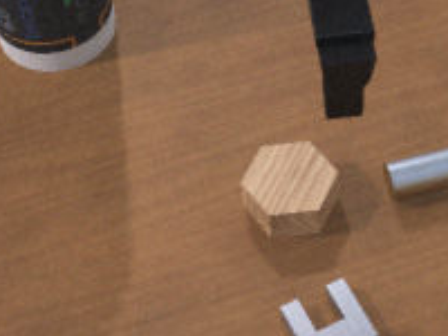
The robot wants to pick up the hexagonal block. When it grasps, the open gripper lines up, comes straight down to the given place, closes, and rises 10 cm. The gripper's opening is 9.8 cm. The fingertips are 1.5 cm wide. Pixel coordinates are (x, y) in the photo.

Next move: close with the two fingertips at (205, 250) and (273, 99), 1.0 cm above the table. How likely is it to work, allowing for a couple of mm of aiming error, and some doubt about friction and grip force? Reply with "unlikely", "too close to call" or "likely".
unlikely
